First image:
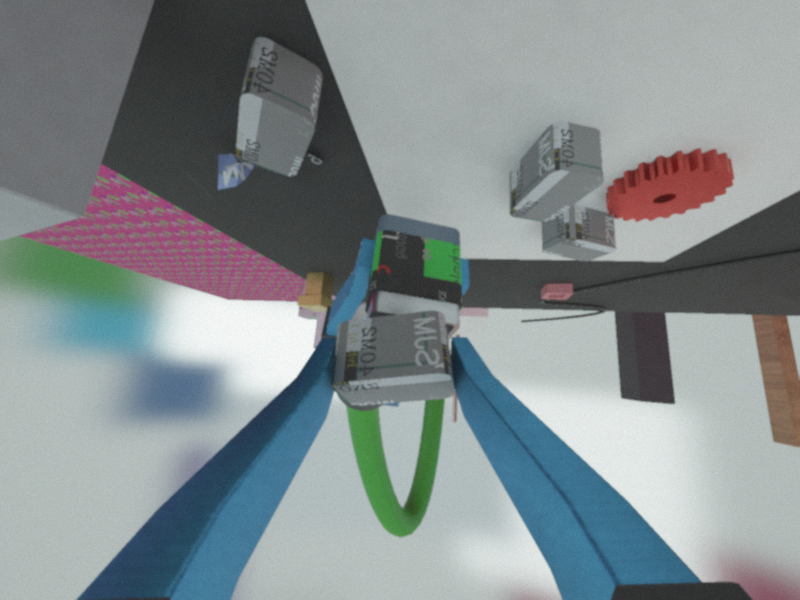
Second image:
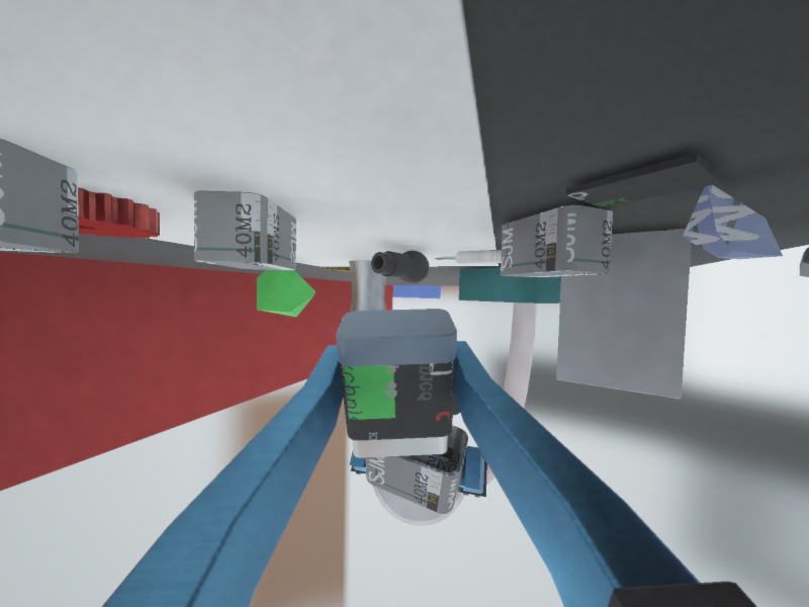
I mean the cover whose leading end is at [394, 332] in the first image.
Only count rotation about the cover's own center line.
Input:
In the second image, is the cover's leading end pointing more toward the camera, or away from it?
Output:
toward
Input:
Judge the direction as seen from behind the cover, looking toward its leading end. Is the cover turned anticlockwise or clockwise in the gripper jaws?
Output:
anticlockwise
